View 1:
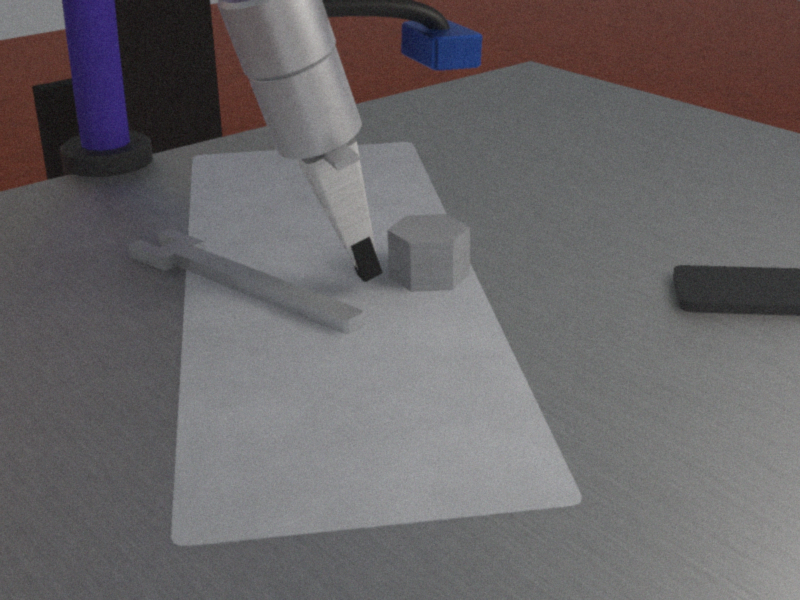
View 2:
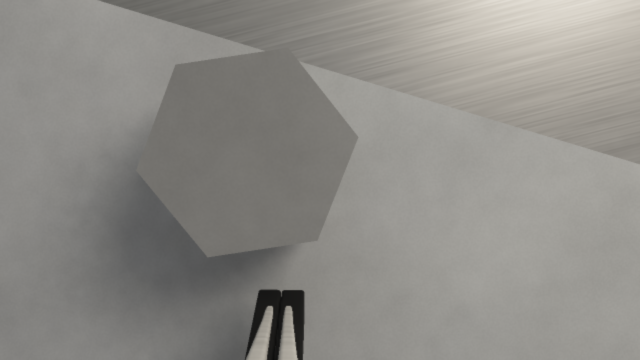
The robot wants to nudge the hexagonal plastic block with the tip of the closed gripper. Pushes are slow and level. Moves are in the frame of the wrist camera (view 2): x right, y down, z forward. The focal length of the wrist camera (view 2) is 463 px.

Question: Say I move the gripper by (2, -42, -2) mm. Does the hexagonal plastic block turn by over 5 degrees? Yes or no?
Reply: Yes
